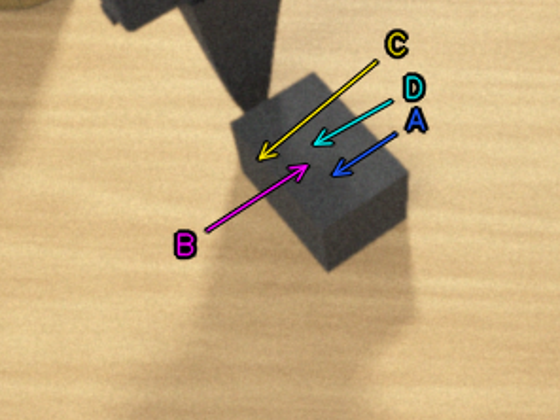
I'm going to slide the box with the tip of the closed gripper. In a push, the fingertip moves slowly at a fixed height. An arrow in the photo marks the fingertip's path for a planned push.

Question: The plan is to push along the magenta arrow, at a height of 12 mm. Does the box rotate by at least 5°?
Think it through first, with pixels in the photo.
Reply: The push goes from [207, 230] to [306, 166].
In the photo, it goes mostly right.
The center of mass is at [320, 171]. Projected to the push's height, it's at [321, 182].
The push's line passes above the center of mass.
Pushing right, above the center of mass, turns it clockwise.
Answer: Yes.
